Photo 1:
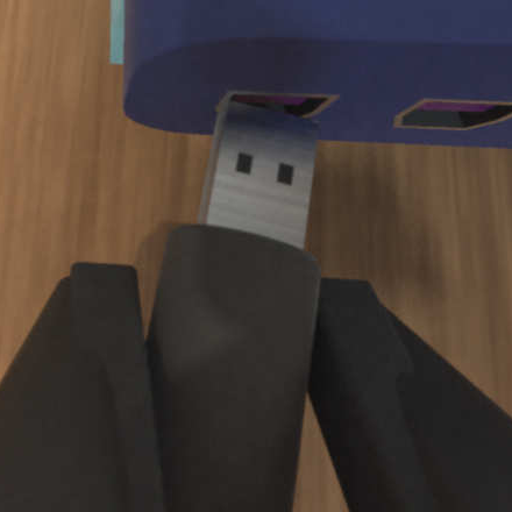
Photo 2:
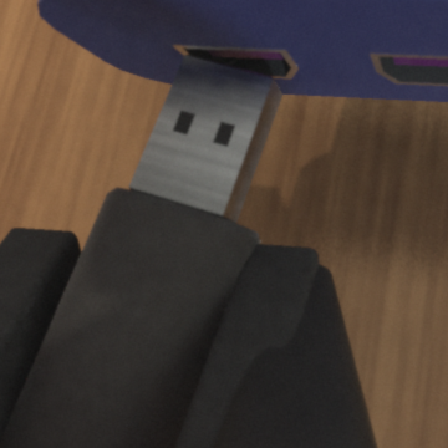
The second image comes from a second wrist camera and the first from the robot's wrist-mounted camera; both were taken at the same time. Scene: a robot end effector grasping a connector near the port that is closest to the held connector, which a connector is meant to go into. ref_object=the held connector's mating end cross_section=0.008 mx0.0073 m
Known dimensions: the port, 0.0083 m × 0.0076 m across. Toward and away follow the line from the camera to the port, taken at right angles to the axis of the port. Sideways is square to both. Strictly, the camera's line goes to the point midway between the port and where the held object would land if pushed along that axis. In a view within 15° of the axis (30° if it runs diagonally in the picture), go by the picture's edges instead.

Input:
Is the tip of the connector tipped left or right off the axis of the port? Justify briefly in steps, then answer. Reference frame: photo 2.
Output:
Tip at (239,78)
20 mm back along its center line: (149,310)
If it were straight, that would be at (204,320)
The difference has a component of 56.4 px left
At about 13.07 px/mm, that's 56.4 / 13.07 = 4.3 mm
Its back end leans asin(4.3 / 20) = 12° that way, so its tip points right
So: right

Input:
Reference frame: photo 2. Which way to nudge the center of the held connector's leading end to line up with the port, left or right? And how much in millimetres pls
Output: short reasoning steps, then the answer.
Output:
Tip at (239,78), port at (243,63)
Gap along the axis ≈ 1.1 mm
Pushed straight in, it lands at (241,66)
Its miss has a component of 1.4 px left
Scale that way ≈ 11.57 px/mm
Offset = 1.4 / 11.57 = 0.1 mm
So: right, 0.1 mm

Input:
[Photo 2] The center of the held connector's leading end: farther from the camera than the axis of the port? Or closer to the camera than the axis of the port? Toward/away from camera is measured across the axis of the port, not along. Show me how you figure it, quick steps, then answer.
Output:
Photo 2: tip at (239,78), port at (243,63)
Photo 1: tip at (261,121), port at (269,107)
Let g be the gap along the axis, d the offset away from photo 2's camera, and s the offset to the right in photo 2
s ≈ -0.1 mm
In photo 2 it looks 1.4 mm out along the axis: 0.96 g + 0.27 d = 1.4
In photo 1 it looks -0.7 mm across the axis (right is positive): -0.57 d + 0.82 s = -0.7
Solving: g = 1.2 mm, d = 1.1 mm
So: farther
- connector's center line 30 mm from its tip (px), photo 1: (205,469)
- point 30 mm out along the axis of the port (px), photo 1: (291,470)
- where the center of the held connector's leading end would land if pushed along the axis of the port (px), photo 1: (261,110)

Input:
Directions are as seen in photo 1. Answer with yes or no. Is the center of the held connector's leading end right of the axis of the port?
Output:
no

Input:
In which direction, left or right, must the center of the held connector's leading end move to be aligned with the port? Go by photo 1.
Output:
right
